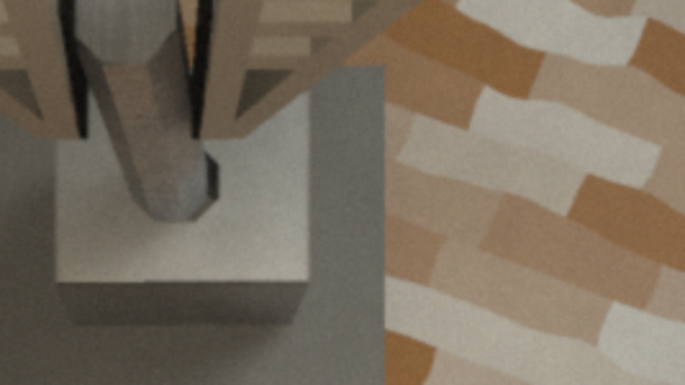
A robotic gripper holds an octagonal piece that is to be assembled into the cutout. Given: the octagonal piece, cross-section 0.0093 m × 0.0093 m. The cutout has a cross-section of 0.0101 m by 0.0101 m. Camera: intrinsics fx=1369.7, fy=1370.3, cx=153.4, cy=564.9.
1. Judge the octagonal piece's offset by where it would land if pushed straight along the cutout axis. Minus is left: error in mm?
-1.1 mm
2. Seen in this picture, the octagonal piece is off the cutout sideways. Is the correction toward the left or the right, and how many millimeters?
Toward the right, 1.1 mm
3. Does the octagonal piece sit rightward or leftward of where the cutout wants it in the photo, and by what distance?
Leftward, 1.1 mm
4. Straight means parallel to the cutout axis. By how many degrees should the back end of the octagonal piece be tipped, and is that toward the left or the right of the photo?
4°, toward the right.
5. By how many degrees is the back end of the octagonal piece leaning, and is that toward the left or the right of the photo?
4°, toward the left.
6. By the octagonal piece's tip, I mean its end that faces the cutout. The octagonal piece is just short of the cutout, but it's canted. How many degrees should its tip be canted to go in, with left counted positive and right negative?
+4°
